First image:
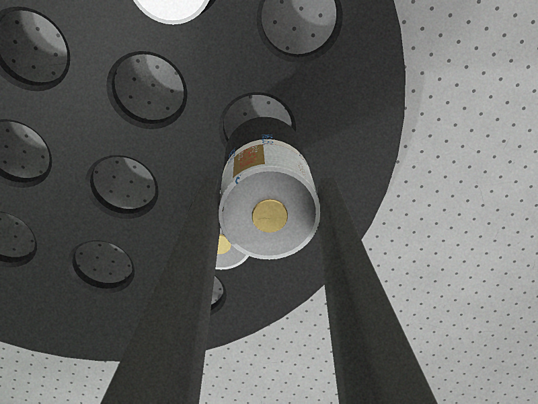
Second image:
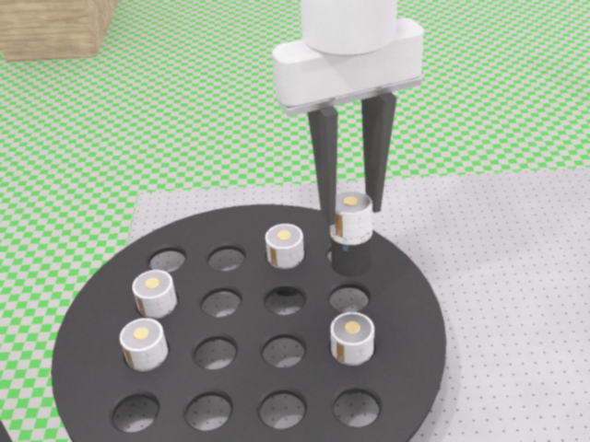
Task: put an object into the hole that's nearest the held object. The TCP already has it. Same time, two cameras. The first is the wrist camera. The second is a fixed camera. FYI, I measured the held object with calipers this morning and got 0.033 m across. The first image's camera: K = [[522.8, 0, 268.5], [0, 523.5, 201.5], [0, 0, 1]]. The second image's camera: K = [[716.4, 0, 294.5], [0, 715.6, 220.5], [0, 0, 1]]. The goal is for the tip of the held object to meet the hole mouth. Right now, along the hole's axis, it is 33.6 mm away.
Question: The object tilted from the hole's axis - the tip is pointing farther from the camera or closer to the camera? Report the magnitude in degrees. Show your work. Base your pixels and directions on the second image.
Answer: If it were straight, the object would be seen about 46° from end-on
It's seen about 53° from end-on
Its rear end leans 53 - 46 = 7° farther from the camera, so its tip points closer to the camera
=> 7° closer
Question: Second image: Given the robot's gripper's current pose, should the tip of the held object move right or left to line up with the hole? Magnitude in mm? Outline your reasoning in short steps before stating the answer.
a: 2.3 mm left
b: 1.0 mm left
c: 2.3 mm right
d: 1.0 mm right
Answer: Tip at (351, 264), hole at (348, 296)
Gap along the axis ≈ 33.6 mm
Pushed straight in, it lands at (351, 293)
Its miss has a component of 2.7 px right
Scale that way ≈ 1.18 px/mm
Offset = 2.7 / 1.18 = 2.3 mm
=> a
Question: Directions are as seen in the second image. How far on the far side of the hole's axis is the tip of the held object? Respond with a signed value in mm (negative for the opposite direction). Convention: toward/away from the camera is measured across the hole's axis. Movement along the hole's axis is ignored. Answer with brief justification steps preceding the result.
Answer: The second image: tip at (351, 264), hole at (348, 296)
The first image: tip at (264, 154), hole at (257, 129)
Let g be the gap along the axis, d the offset away from the second image's camera, and s the offset to the right in the second image
s ≈ 2.3 mm
In the second image it looks 25.8 mm out along the axis: 0.69 g + 0.73 d = 25.8
In the first image it looks 10.3 mm out along the axis: 0.38 g - 0.87 d + 0.31 s = 10.3
Solving: g = 33.5 mm, d = 3.6 mm
=> 3.6
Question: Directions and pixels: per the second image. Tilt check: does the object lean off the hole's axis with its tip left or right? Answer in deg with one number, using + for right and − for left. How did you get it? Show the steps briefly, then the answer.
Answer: Tip at (351, 264)
50 mm back along its center line: (350, 214)
If it were straight, that would be at (351, 218)
The difference has a component of 0.7 px left
At about 1.29 px/mm, that's 0.7 / 1.29 = 0.5 mm
Its rear end leans asin(0.5 / 50) = 1° that way, so its tip points right
=> 1
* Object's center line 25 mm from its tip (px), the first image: (266, 175)
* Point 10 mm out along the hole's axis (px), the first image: (257, 137)
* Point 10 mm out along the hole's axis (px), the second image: (348, 288)
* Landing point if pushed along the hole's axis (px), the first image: (264, 124)
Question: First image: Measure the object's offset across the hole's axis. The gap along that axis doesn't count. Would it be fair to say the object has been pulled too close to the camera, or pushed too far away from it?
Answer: pulled
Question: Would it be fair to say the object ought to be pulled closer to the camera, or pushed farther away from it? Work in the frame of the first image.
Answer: pushed
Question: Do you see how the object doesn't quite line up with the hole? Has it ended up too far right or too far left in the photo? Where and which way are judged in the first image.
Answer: It's ended up too far right.
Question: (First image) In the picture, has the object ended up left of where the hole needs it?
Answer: No
